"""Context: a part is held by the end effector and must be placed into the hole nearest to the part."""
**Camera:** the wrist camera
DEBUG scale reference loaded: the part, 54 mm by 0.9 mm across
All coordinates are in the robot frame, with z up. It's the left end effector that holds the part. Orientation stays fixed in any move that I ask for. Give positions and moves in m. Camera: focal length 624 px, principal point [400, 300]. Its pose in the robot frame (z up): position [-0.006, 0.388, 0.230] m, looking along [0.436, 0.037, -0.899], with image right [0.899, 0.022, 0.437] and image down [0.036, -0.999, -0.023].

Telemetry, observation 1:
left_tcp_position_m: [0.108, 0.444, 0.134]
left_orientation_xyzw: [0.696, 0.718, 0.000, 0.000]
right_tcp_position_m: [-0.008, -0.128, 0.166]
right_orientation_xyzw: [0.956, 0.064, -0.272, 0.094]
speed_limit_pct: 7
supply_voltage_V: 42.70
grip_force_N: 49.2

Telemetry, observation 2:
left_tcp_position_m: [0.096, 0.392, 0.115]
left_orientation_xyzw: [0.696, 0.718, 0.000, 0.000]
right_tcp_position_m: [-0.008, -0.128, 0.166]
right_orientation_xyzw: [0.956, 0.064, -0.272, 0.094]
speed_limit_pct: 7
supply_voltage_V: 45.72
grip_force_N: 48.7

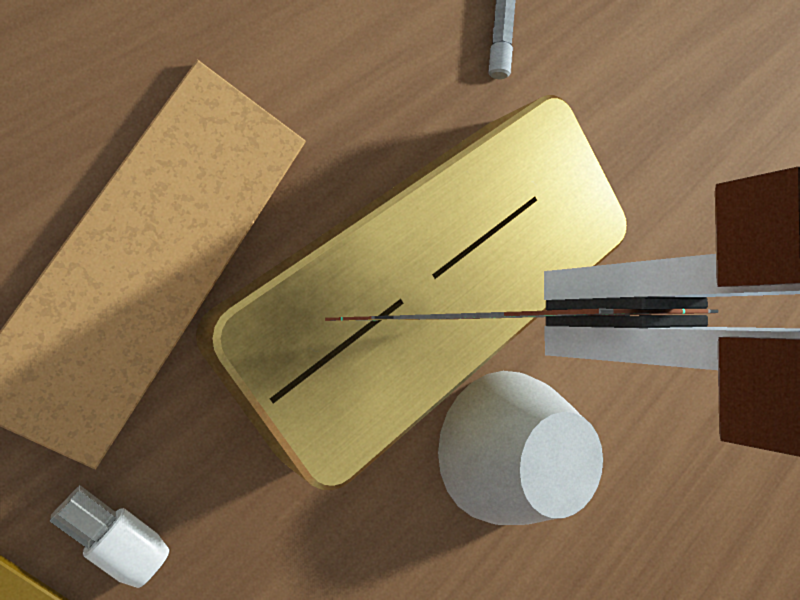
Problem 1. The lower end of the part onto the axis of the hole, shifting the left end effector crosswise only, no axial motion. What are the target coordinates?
[0.084, 0.382, 0.115]
